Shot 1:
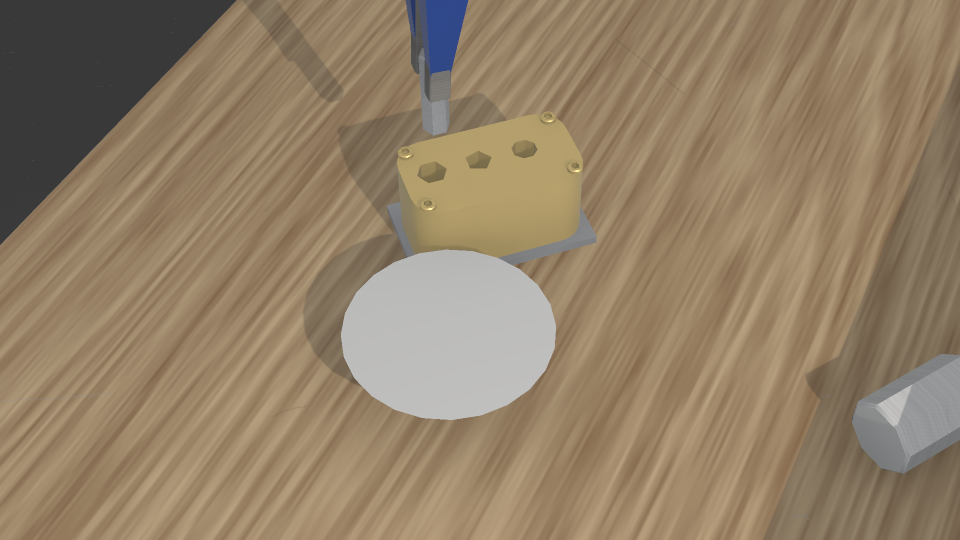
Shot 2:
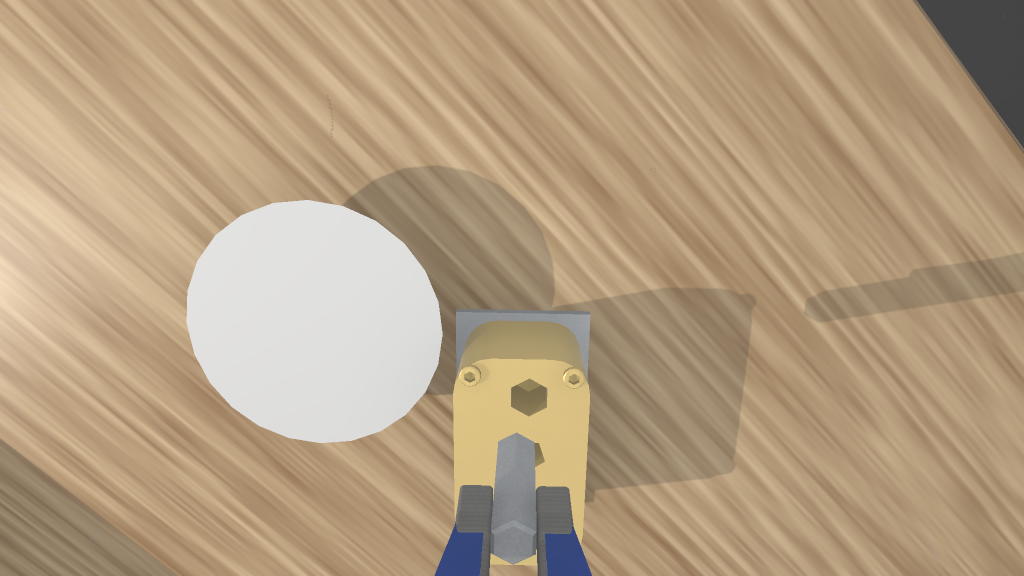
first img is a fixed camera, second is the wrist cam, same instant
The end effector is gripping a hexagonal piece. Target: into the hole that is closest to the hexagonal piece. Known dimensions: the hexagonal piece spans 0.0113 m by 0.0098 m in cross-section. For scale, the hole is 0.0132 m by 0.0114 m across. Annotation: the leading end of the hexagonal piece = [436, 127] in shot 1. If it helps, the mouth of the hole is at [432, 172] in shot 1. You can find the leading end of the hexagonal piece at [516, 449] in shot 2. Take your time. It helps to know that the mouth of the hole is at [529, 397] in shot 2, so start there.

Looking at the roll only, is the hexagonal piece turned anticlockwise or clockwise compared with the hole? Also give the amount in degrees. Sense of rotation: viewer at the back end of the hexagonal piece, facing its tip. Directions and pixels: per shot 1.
0°

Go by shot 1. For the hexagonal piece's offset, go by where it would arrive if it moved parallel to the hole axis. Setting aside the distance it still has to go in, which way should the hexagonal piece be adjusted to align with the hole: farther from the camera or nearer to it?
Farther

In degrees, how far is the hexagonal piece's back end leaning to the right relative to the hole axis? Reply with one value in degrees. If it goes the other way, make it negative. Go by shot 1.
0
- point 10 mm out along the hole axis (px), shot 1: [431, 155]
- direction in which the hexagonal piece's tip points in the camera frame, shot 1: [0.01, 0.65, 0.76]
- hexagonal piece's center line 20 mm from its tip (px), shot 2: [515, 492]
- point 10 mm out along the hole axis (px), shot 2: [529, 412]
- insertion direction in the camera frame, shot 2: [0.02, -0.28, 0.96]
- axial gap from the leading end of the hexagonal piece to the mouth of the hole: 29 mm
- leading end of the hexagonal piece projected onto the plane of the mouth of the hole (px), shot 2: [517, 403]
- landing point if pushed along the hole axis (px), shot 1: [439, 176]

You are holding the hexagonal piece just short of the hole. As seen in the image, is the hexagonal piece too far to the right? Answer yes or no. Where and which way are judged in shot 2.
No
